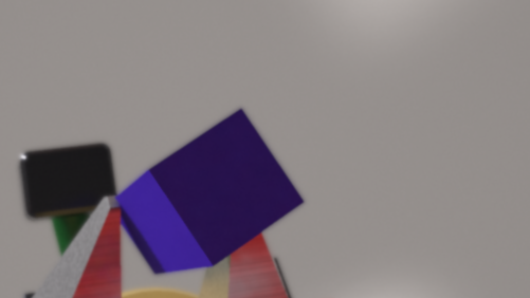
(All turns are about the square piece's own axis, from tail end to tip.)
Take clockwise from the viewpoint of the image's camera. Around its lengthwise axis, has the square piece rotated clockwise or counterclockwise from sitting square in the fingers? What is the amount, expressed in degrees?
counterclockwise, 26.1°
